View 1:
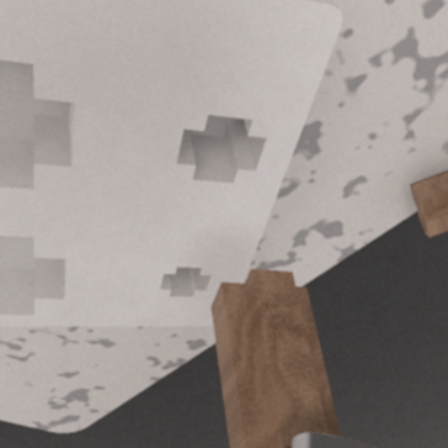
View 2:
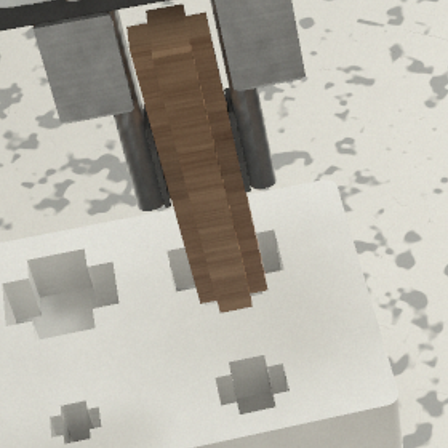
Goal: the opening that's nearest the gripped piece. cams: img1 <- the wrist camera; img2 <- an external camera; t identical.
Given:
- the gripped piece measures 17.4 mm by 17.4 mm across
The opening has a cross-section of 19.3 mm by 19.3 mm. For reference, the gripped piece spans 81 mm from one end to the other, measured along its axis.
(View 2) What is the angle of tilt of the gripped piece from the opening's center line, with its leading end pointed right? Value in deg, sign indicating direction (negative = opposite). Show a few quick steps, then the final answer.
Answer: Leading end at (232,285)
50 mm back along its center line: (195,139)
If it were straight, that would be at (202,140)
The difference has a component of 7.0 px left
At about 4.36 px/mm, that's 7.0 / 4.36 = 1.6 mm
Its rear end leans asin(1.6 / 50) = 2° that way, so its leading end points right
Answer: 2

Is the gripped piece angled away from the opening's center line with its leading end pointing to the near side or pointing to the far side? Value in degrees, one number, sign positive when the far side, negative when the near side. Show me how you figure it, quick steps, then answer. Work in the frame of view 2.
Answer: If it were straight, the gripped piece would be seen about 43° from end-on
It's seen about 44° from end-on
Its rear end leans 44 - 43 = 1° to the far side, so its leading end points to the near side
Answer: -1

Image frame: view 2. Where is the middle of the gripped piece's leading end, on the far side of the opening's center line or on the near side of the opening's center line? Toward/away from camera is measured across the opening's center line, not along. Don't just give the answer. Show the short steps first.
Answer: View 2: leading end at (232,285), opening at (252,384)
View 1: leading end at (258,296), opening at (221,150)
Let g be the gap along the axis, d the offset away from view 2's camera, and s the offset to the right in view 2
s ≈ 0.1 mm
In view 2 it looks 25.8 mm out along the axis: 0.63 g + 0.77 d = 25.8
In view 1 it looks 28.7 mm out along the axis: 0.67 g - 0.28 d - 0.69 s = 28.7
Solving: g = 42.4 mm, d = -1.2 mm
Answer: Near side

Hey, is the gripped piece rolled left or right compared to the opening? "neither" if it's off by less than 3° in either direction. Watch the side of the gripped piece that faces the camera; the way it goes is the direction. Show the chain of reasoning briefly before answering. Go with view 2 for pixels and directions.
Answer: Across its leading end, its midline runs from (198,292) to (265,278)
Matched to the opening, that would run from (198,293) to (265,277)
So it's rolled about 2° left
Answer: neither
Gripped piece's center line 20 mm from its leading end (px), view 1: (275,386)
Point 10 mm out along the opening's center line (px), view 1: (228,181)
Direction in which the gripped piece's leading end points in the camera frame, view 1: [-0.18, -0.84, 0.52]
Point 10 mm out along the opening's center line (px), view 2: (247,361)
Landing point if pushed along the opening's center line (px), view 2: (253,387)
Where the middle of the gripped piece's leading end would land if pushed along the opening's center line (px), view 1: (226,151)
